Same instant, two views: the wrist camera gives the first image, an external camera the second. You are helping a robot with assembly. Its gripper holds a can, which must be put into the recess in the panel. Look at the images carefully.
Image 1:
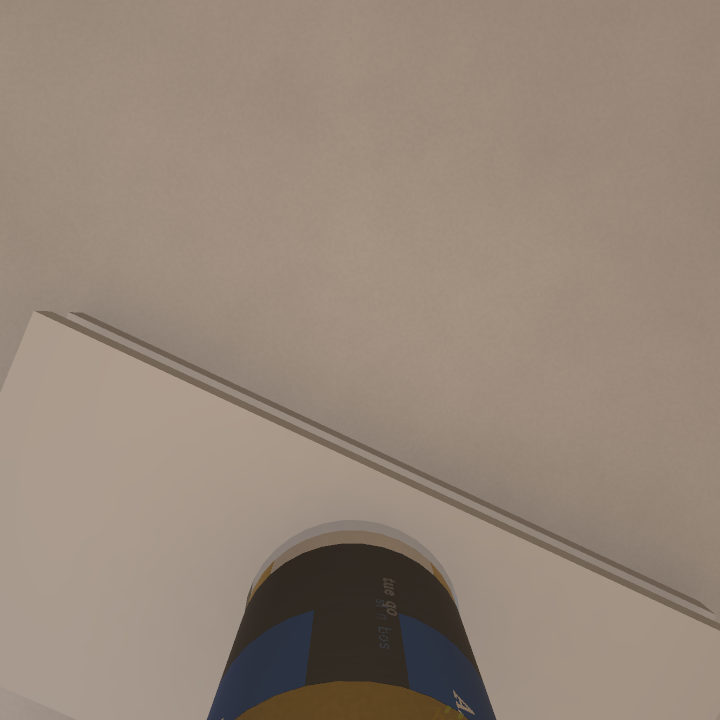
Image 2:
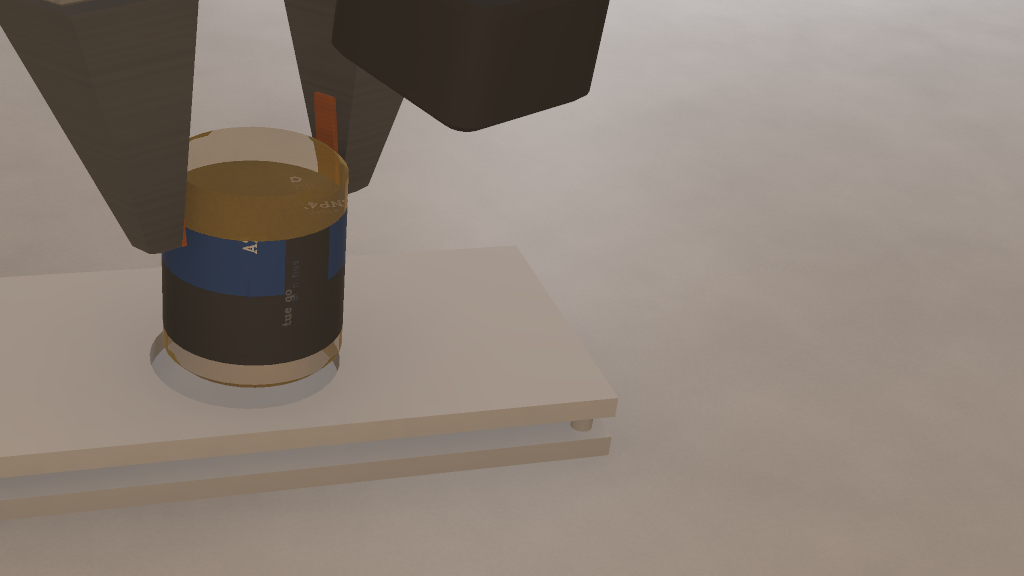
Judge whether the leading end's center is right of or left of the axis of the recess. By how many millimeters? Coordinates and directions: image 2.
2 mm right

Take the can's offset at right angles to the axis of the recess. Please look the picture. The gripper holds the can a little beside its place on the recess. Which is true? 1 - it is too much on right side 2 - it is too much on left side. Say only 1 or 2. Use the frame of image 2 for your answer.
1

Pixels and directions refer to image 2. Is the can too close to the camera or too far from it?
Too close

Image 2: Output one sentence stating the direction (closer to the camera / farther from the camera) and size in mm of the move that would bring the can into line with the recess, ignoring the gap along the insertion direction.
Move it 2 mm farther from the camera.

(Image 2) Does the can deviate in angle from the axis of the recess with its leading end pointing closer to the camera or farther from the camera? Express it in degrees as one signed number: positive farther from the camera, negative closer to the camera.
-1.3
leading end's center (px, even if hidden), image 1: (351, 624)
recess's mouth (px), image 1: (352, 624)
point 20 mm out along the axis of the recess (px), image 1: (351, 705)
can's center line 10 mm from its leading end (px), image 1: (351, 664)
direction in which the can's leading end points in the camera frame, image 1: [0.00, -0.13, 0.99]
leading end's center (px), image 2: (253, 345)
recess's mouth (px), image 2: (245, 355)
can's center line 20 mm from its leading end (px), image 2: (254, 266)
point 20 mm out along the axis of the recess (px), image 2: (248, 279)
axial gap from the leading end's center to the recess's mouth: 4 mm
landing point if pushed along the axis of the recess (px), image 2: (252, 360)
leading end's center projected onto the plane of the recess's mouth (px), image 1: (351, 611)

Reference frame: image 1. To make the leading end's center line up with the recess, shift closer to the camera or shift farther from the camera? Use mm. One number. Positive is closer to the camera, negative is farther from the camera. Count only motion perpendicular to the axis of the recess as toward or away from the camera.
-3

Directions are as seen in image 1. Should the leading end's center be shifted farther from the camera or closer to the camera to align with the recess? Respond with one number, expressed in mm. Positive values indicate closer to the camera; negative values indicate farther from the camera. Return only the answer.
-3
